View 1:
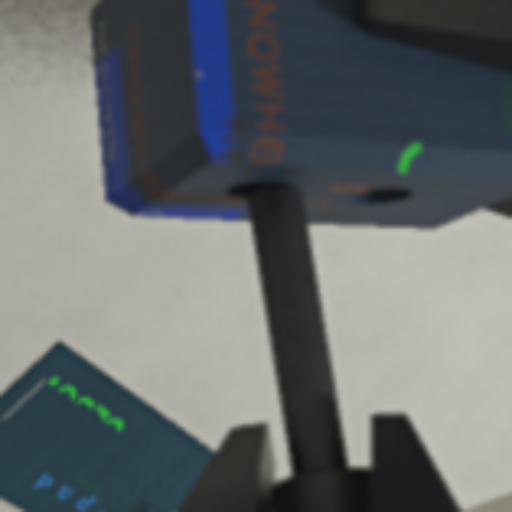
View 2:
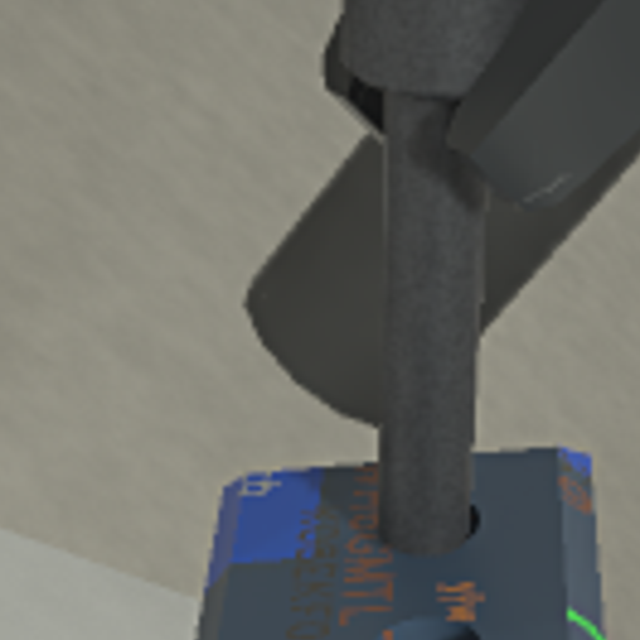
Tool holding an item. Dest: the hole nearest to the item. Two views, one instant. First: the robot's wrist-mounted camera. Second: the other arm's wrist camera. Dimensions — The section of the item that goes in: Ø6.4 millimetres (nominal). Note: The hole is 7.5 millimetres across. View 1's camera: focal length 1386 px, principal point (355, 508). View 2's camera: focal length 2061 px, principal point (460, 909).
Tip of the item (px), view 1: (274, 196)
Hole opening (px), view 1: (259, 189)
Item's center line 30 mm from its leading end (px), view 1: (318, 457)
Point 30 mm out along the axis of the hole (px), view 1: (282, 459)
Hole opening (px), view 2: (428, 523)
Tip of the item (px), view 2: (423, 531)
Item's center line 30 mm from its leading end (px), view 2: (438, 103)
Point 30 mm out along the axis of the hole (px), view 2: (374, 101)
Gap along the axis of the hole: 1 mm
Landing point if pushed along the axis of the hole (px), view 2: (424, 539)
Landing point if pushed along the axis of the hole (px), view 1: (274, 191)

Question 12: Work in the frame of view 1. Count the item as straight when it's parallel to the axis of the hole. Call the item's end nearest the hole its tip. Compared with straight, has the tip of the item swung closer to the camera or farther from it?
farther

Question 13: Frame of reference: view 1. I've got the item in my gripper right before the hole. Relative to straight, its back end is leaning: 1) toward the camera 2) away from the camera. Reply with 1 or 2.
1

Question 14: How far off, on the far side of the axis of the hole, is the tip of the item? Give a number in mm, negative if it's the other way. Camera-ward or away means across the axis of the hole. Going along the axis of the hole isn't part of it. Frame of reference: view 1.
+1

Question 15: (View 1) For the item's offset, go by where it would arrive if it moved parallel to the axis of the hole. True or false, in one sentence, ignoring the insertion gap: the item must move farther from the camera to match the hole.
False, it must not move farther from the camera.

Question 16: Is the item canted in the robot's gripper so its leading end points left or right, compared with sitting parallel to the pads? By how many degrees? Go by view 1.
Left, 6°

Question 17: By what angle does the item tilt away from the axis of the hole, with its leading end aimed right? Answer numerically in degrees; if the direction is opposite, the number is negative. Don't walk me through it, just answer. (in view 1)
-4

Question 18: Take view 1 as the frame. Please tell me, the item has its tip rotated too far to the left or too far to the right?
Too far to the left.

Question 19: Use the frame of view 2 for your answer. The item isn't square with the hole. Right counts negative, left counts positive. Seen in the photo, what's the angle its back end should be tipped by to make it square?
8°
